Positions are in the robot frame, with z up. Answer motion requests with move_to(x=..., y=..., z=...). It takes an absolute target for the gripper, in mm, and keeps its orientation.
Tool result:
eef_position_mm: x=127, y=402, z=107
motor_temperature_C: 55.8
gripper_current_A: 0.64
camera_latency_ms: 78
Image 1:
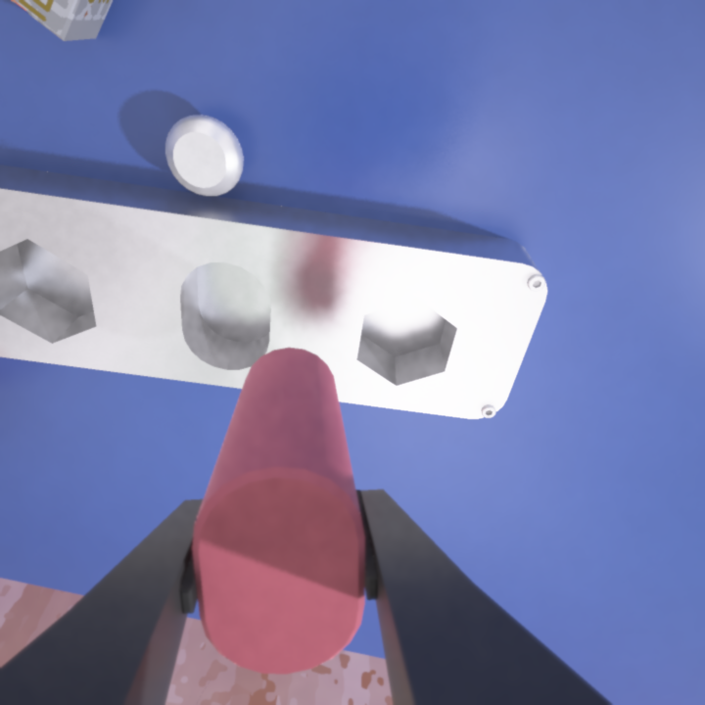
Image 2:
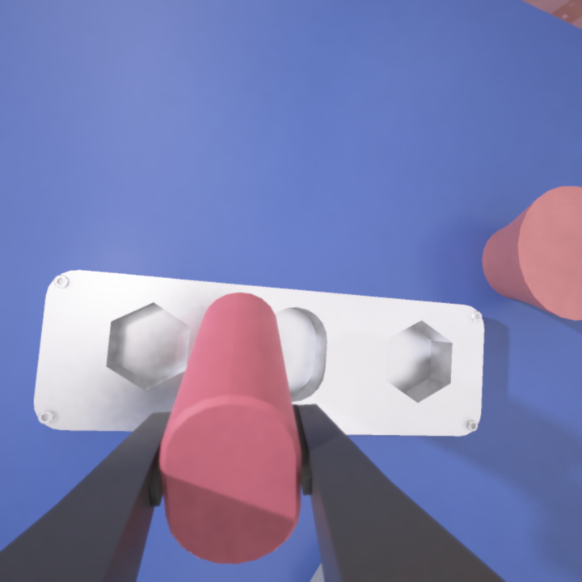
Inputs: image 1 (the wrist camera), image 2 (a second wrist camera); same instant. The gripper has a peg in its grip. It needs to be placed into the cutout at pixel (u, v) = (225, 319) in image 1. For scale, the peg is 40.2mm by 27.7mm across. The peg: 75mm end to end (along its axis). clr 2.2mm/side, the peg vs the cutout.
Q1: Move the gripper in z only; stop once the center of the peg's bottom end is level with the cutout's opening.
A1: move_to(x=127, y=402, z=70)

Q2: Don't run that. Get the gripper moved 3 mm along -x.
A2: move_to(x=124, y=402, z=107)
